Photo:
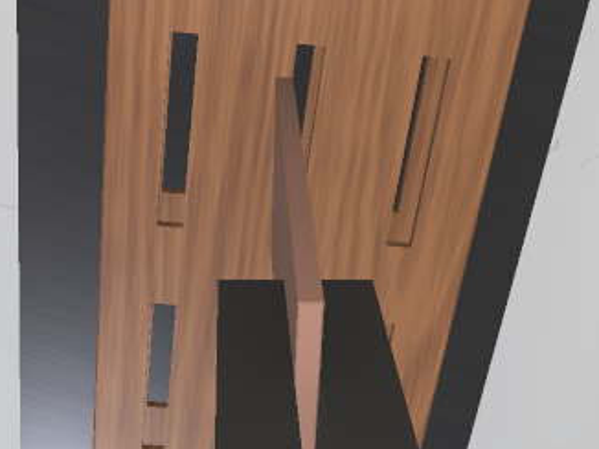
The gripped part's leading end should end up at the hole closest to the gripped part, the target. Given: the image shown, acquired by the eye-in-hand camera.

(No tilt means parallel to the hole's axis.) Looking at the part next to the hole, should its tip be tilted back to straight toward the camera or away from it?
Its tip should be tilted back away from the camera.

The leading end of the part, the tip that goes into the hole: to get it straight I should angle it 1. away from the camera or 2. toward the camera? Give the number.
1

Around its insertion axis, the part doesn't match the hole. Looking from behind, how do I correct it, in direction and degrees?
Clockwise by 6°

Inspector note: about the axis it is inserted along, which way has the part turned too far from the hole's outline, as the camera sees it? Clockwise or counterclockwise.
counterclockwise

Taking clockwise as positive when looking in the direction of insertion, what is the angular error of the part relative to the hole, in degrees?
-6°

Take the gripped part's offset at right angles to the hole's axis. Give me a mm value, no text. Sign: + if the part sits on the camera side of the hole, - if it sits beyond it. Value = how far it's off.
-3.6

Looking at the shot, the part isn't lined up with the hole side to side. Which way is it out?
Left

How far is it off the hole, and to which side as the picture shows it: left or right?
3.5 mm to the left

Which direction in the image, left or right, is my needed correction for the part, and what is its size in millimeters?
Right, 3.5 mm
